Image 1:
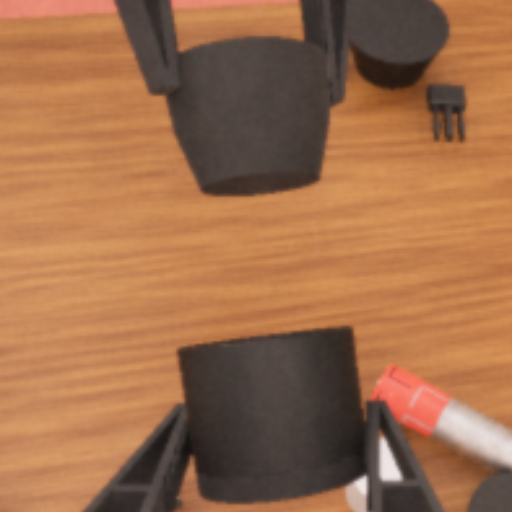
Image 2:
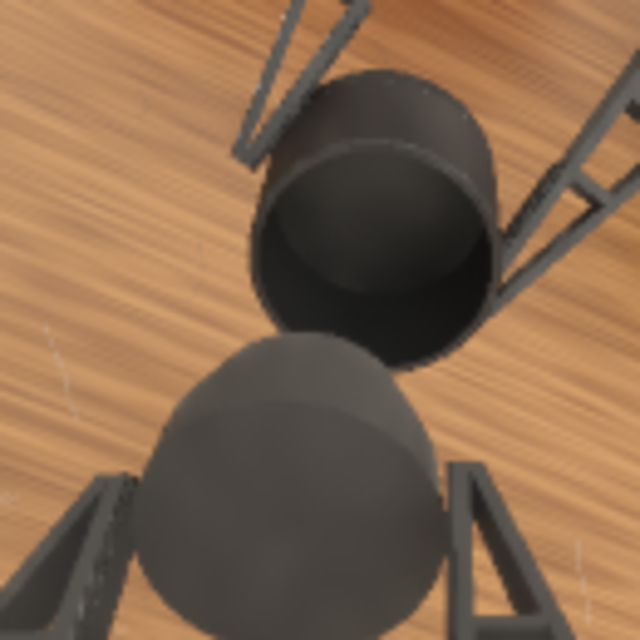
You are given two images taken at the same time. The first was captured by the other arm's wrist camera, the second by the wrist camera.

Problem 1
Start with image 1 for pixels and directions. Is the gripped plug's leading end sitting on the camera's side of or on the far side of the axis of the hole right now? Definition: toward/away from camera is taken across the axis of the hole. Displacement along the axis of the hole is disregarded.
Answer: Far side

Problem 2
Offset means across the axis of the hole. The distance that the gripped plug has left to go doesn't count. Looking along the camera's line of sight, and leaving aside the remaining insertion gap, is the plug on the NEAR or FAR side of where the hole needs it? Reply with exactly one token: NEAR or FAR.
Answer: FAR

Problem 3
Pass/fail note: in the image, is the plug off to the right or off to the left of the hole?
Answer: Off to the right

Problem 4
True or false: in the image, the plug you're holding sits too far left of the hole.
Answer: False

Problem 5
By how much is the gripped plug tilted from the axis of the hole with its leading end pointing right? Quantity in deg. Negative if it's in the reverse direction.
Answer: 0.2

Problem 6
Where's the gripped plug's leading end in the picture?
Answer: (261, 185)

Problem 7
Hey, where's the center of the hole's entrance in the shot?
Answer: (265, 336)

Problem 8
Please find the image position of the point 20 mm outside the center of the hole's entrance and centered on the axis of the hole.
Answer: (251, 234)

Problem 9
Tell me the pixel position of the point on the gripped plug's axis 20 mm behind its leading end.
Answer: (247, 84)

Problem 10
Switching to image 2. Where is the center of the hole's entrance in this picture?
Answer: (376, 264)

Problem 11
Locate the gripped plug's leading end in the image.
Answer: (306, 422)

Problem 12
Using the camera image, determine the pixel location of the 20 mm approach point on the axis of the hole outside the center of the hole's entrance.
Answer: (370, 333)

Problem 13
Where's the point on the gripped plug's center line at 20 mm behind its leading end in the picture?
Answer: (292, 520)

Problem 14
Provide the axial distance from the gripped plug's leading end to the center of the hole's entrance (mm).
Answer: 31 mm

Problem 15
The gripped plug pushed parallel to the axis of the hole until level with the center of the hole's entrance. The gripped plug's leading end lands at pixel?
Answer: (323, 306)

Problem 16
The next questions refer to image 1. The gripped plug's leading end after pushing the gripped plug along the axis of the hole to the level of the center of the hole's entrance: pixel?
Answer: (281, 333)
